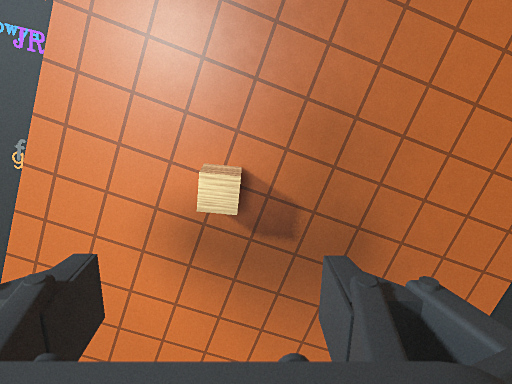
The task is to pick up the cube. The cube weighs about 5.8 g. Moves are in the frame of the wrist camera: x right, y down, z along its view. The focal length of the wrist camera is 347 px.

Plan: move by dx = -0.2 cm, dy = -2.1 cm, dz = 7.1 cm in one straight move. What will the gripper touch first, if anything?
Nothing

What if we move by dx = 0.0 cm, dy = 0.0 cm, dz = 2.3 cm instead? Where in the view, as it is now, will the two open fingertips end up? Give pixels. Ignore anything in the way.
(129, 269) and (309, 270)

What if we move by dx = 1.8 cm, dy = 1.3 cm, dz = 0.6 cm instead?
(166, 322) and (371, 323)

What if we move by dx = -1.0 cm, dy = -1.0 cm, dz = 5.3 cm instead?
(132, 231) and (277, 233)
